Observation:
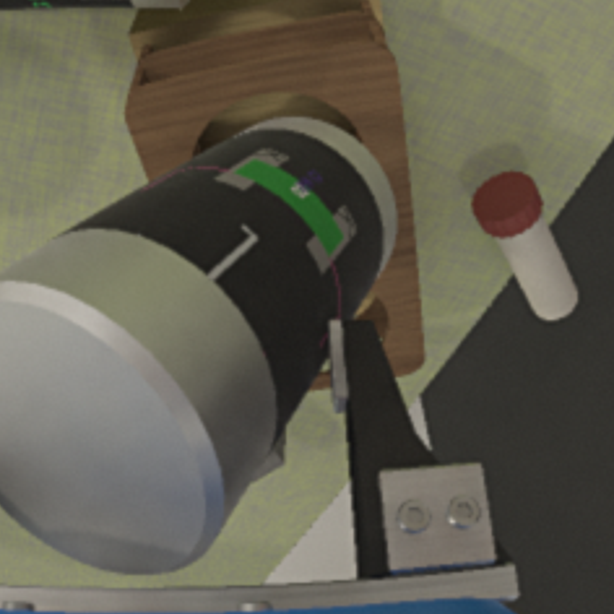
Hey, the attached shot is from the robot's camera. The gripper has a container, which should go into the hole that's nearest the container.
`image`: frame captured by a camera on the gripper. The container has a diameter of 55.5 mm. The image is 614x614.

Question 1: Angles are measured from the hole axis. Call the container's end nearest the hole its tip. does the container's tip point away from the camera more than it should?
yes
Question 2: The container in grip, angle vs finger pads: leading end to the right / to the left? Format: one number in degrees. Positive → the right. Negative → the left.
23
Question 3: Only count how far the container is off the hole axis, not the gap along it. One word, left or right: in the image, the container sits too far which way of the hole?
right
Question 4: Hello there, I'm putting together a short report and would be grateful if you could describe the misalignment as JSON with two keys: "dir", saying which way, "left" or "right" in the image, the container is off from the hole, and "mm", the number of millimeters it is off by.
{"dir": "right", "mm": 6}
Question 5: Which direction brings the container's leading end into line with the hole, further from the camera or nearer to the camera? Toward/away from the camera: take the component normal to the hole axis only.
further
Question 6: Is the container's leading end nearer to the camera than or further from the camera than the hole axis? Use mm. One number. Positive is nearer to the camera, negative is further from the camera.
6
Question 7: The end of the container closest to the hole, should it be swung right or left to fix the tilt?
It should be swung left.
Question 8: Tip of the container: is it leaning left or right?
Right.
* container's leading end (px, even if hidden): x=301, y=212
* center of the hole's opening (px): x=279, y=169
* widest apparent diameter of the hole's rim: 175 px
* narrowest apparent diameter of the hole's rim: 144 px
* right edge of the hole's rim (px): x=366, y=163
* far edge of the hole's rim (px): x=285, y=237
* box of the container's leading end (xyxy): [219, 122, 391, 294]
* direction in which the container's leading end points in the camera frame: [0.32, -0.45, 0.83]
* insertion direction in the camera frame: [-0.07, -0.73, 0.68]
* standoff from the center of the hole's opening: 31 mm
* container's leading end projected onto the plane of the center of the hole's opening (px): x=295, y=152
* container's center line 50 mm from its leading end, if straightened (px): x=315, y=345
